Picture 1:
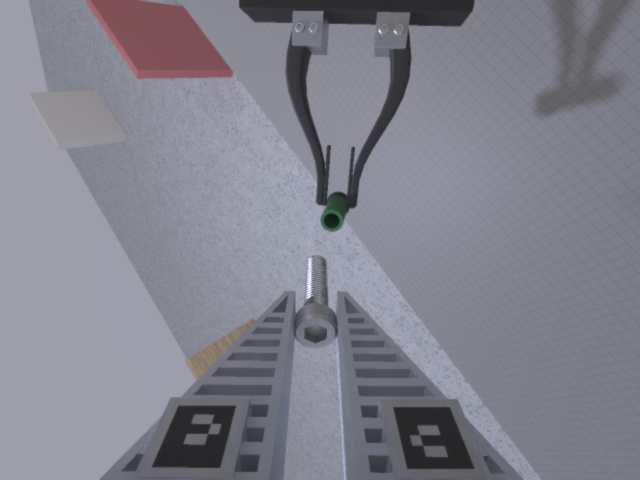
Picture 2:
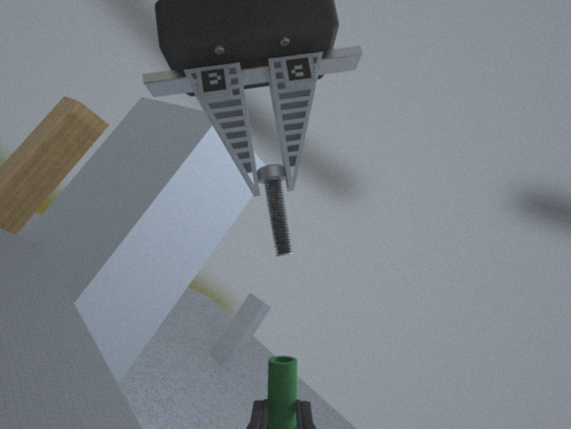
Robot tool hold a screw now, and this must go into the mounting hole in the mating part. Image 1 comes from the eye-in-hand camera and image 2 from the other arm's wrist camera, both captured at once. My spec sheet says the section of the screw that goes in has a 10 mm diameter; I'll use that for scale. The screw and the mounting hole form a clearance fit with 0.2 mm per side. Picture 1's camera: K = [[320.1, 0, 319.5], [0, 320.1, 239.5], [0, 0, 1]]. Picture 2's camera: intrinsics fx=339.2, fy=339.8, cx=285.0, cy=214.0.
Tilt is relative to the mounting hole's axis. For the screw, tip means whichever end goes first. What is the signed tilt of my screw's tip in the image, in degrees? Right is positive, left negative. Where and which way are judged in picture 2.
10°
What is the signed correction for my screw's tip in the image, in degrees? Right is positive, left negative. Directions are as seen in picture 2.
-10°
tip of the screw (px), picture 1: (316, 263)
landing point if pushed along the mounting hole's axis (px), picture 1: (331, 223)
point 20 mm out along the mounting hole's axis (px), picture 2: (283, 318)
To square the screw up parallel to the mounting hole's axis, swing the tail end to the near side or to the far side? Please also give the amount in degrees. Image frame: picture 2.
near side, 1°
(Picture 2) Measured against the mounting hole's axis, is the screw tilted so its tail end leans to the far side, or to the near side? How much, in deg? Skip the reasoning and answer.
far side, 1°
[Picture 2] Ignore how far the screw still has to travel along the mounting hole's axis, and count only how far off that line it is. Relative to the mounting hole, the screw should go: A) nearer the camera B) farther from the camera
A
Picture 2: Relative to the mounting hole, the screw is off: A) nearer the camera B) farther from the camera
B
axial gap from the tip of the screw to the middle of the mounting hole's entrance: 52.0 mm
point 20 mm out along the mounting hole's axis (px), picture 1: (326, 233)
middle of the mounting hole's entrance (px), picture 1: (331, 221)
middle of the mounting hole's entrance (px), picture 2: (282, 359)
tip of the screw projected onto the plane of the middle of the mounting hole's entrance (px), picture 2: (282, 358)
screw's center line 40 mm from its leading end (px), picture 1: (315, 318)
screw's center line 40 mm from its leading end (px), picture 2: (272, 182)
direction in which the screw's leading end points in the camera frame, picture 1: [0.00, -0.44, 0.90]
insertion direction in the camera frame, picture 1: [0.17, -0.42, 0.89]
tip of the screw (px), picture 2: (284, 255)
